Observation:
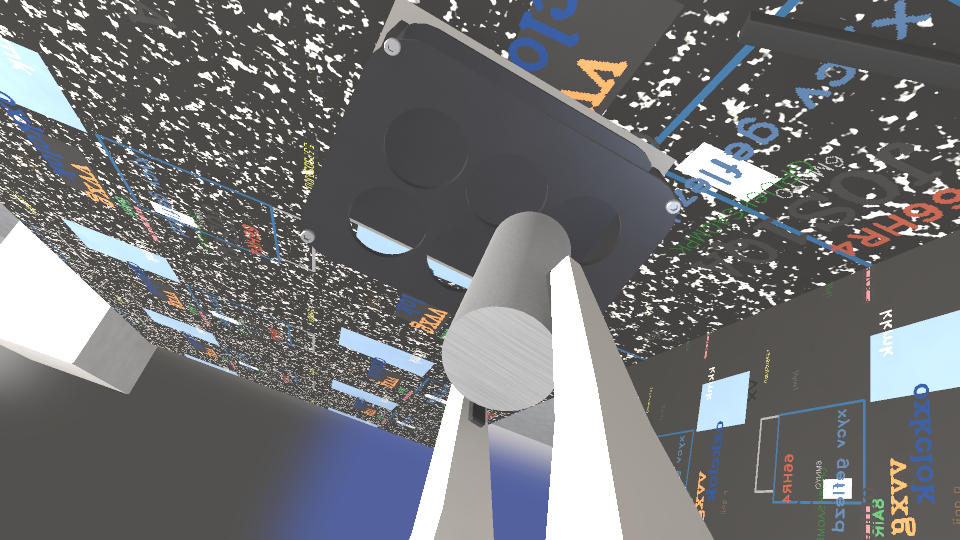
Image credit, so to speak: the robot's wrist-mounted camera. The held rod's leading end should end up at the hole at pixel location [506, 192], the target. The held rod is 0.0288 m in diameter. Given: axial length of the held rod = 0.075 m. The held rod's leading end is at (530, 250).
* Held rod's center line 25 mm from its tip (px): (522, 277)
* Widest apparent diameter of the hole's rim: 82 px
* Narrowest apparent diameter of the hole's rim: 75 px
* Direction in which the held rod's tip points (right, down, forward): [0.18, -0.38, 0.91]
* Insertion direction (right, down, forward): [0.02, -0.51, 0.86]
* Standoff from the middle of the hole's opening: 9.8 mm
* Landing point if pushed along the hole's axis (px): (528, 237)
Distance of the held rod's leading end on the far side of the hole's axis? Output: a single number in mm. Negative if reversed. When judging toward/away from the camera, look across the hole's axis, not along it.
18.7
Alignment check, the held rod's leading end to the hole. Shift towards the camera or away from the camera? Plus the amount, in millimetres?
18.7 mm towards
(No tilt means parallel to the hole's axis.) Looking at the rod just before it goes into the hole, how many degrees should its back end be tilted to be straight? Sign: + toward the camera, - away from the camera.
-9°
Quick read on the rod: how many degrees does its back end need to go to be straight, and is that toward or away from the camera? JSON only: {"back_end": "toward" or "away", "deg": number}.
{"back_end": "away", "deg": 9}
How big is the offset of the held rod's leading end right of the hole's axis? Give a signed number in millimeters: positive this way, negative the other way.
6.5
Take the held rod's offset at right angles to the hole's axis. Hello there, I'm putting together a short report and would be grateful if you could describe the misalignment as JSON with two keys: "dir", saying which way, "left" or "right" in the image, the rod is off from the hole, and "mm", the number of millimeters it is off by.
{"dir": "right", "mm": 6.5}
